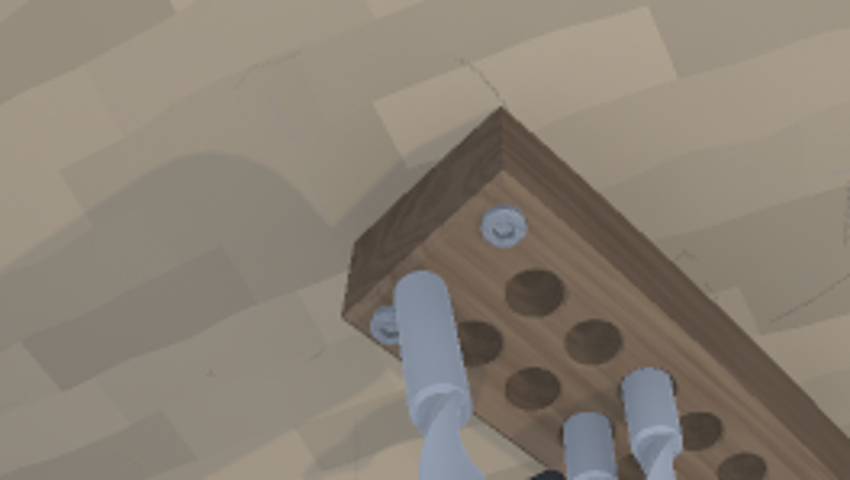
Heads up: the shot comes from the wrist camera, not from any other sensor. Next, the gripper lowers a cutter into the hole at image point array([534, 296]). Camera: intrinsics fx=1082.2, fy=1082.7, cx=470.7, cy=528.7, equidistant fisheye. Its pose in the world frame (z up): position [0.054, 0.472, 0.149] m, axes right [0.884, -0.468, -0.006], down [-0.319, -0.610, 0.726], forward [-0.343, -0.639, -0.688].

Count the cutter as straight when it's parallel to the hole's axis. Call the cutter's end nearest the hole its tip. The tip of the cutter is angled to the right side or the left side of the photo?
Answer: It is angled to the left side.
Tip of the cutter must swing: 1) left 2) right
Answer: 2
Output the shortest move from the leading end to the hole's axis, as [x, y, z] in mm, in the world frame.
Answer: [14.2, -8.7, 0.0]
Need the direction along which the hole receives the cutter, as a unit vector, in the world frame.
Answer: [0.00, 0.00, -1.00]
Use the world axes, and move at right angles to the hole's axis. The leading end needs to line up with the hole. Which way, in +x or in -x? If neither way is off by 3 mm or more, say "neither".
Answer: +x
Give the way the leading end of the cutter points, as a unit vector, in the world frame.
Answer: [-0.15, -0.01, -0.99]
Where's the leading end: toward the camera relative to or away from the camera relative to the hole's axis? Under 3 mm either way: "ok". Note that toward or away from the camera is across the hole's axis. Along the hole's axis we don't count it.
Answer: ok
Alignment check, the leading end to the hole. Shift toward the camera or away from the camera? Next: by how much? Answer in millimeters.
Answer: Away, 1 mm
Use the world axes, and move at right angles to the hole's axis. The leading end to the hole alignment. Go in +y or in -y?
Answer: -y
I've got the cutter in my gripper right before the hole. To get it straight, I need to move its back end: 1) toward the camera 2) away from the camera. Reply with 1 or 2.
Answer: 2
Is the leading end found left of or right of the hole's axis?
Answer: Left
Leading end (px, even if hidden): (420, 292)
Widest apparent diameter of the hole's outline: 59 px
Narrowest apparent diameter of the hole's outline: 48 px
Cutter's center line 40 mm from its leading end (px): (450, 462)
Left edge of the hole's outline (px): (505, 296)
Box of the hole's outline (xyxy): [505, 271, 564, 319]
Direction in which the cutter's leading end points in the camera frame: [-0.12, -0.67, 0.74]
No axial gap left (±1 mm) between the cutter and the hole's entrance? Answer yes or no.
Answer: Yes
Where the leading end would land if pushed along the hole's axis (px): (420, 289)
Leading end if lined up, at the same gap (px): (534, 298)
